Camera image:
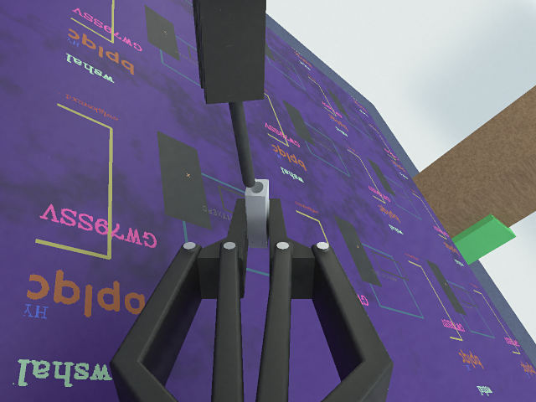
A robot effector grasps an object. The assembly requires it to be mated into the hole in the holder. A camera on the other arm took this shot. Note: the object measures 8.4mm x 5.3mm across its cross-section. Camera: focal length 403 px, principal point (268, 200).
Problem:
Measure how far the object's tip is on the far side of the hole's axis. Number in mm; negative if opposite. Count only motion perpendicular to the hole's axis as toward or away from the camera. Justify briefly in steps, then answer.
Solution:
Tip at (249, 181), hole at (257, 187)
Gap along the axis ≈ 2.7 mm
Pushed straight in, it lands at (249, 186)
Its miss has a component of 0.9 px farther from the camera
Scale that way ≈ 1.36 px/mm
Offset = 0.9 / 1.36 = 0.7 mm
Final answer: +0.7

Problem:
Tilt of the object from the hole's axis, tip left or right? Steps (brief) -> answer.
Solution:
Tip at (249, 181)
30 mm back along its center line: (238, 120)
If it were straight, that would be at (245, 117)
The difference has a component of 6.9 px left
At about 2.61 px/mm, that's 6.9 / 2.61 = 2.6 mm
Its tail end leans asin(2.6 / 30) = 5° that way, so its tip points right
Final answer: right

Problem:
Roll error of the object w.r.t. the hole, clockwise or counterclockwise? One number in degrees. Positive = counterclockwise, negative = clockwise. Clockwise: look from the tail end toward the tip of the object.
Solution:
+19

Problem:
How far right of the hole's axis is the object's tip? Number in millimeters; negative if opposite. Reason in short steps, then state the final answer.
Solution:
Tip at (249, 181), hole at (257, 187)
Gap along the axis ≈ 2.7 mm
Pushed straight in, it lands at (249, 186)
Its miss has a component of 7.7 px left
Scale that way ≈ 2.3 px/mm
Offset = 7.7 / 2.3 = 3.3 mm
Final answer: -3.3
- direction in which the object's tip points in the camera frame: [0.10, 0.74, 0.67]
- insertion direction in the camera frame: [0.02, 0.79, 0.62]
